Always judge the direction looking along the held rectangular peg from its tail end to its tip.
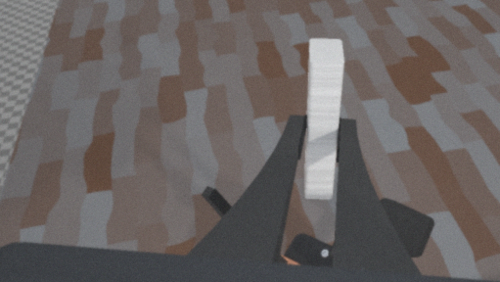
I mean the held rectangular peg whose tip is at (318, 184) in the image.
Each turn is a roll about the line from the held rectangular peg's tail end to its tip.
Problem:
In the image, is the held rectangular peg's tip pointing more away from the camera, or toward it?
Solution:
Away

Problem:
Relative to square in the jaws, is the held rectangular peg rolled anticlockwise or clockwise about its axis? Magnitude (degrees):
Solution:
Anticlockwise, 6 degrees

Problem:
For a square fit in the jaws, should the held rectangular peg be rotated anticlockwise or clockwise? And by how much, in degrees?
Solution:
Clockwise, 6 degrees
